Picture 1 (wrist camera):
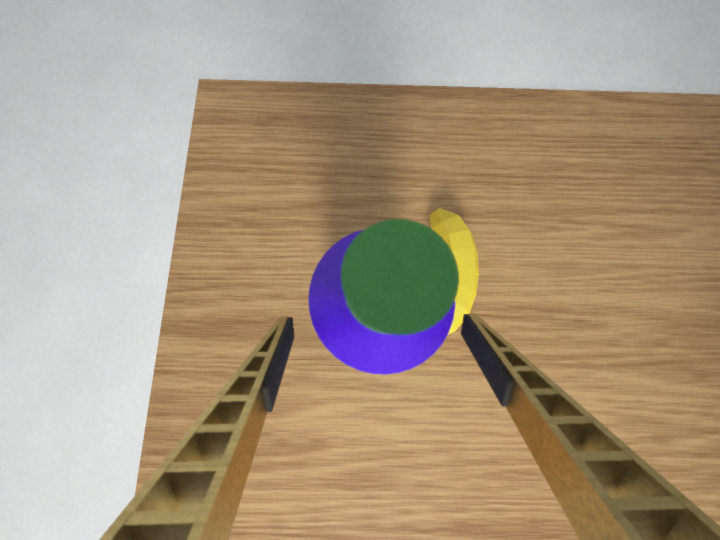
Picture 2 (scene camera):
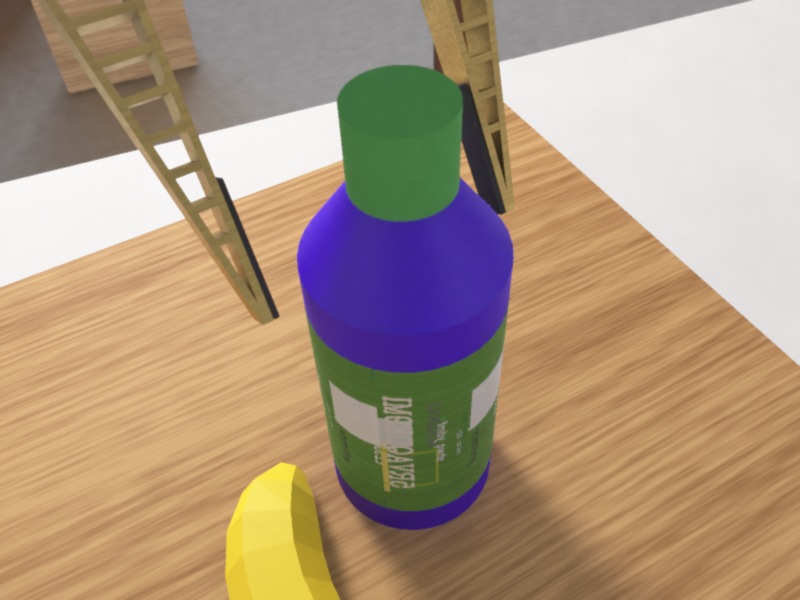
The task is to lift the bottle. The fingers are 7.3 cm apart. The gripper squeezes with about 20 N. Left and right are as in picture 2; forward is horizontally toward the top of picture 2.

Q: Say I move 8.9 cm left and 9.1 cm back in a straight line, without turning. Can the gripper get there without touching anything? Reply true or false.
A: false
